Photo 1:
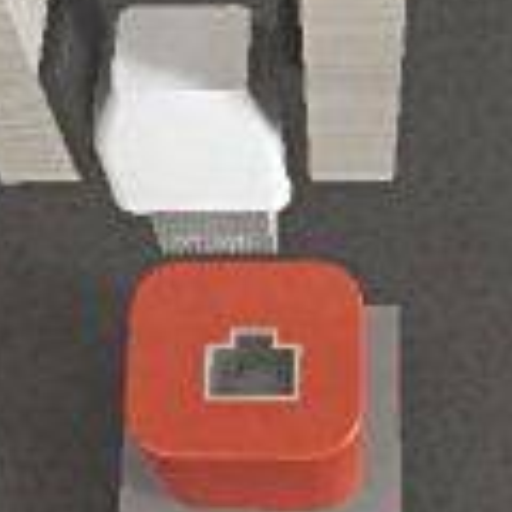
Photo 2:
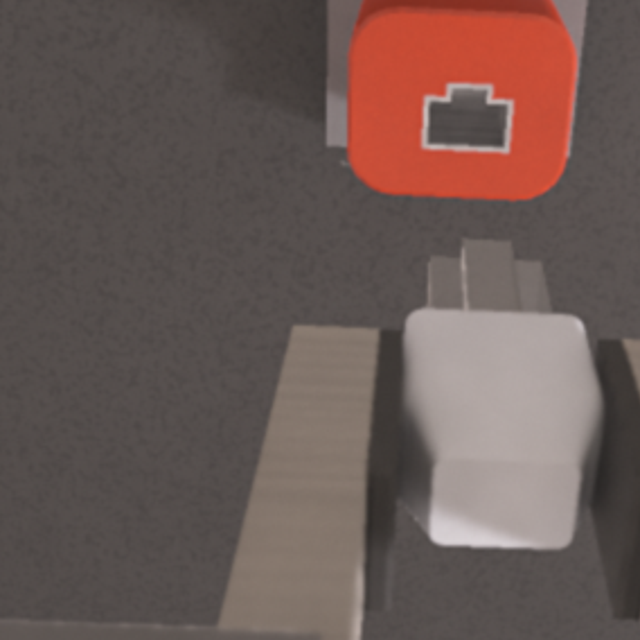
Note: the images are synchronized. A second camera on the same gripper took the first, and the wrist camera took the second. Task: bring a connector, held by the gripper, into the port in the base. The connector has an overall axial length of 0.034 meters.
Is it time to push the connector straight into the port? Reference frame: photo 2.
Yes. It's lined up and straight, so guide it straight in.
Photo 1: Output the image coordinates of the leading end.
(219, 223)
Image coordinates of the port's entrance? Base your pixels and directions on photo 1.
(252, 371)
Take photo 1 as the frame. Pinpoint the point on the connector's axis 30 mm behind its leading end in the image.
(186, 71)
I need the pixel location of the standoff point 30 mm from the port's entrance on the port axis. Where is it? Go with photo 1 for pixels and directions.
(234, 294)
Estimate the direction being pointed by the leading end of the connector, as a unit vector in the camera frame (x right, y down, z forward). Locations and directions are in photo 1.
[0.00, 0.40, 0.92]
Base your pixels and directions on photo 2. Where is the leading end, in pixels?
(483, 285)
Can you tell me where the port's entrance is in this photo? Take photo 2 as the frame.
(467, 124)
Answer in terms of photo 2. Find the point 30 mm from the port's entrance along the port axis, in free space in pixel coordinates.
(474, 206)
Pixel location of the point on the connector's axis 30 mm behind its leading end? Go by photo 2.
(501, 472)
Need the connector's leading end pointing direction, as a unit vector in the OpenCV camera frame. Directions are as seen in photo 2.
[-0.01, -0.40, 0.92]
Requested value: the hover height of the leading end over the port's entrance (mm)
50.2 mm
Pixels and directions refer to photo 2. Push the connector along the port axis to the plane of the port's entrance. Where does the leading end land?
(468, 124)
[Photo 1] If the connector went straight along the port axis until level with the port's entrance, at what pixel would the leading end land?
(253, 371)
